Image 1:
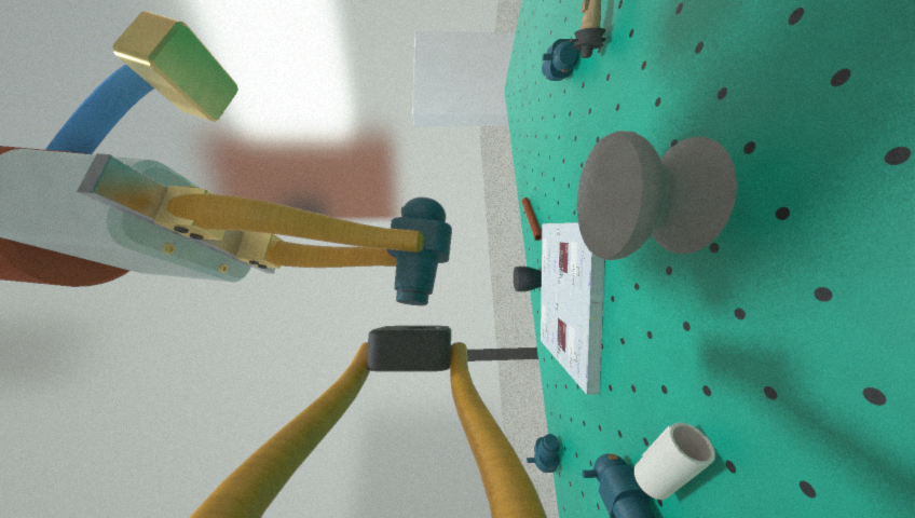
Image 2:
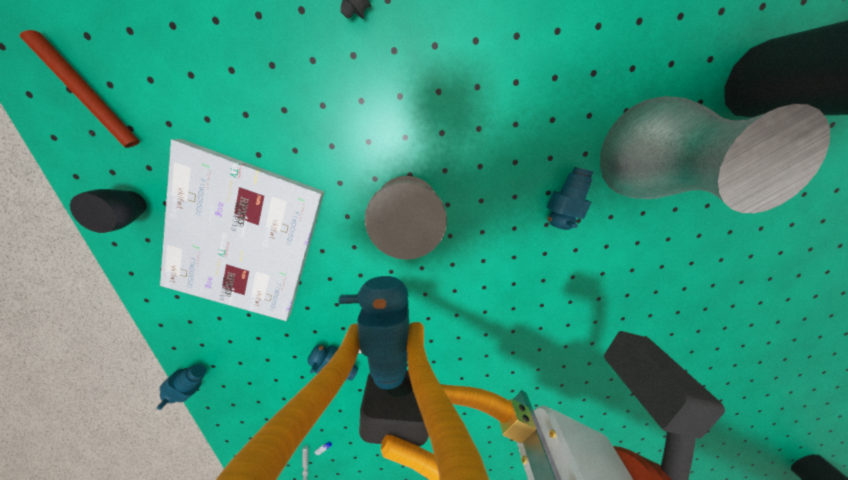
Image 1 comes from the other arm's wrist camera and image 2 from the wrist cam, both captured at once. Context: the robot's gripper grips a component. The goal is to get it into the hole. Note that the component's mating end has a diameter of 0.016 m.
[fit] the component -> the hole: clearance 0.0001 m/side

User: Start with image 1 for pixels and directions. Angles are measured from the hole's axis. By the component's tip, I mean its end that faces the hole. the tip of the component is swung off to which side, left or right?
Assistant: left
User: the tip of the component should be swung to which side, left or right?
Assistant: right
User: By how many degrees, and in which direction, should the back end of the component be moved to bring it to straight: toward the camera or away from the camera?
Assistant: 8°, toward the camera
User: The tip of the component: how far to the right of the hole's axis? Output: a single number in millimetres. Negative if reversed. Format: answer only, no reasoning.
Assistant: -6.2
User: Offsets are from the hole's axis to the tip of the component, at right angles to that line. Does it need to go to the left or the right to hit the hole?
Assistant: right
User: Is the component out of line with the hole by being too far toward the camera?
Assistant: No
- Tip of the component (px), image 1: (411, 303)
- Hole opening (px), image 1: (424, 327)
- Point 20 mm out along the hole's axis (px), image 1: (425, 285)
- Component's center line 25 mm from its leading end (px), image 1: (418, 255)
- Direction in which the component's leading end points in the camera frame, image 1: [-0.09, 0.95, -0.30]
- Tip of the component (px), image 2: (389, 378)
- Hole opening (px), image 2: (398, 384)
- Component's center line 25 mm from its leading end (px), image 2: (386, 336)
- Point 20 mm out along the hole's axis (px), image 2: (401, 356)
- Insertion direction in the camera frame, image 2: [-0.12, 0.93, 0.34]
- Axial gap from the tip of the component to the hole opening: 11.5 mm
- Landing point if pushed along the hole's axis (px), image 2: (387, 394)
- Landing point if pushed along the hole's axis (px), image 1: (411, 326)
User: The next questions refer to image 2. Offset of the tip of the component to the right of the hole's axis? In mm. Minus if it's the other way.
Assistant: -5.5
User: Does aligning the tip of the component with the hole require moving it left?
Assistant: No
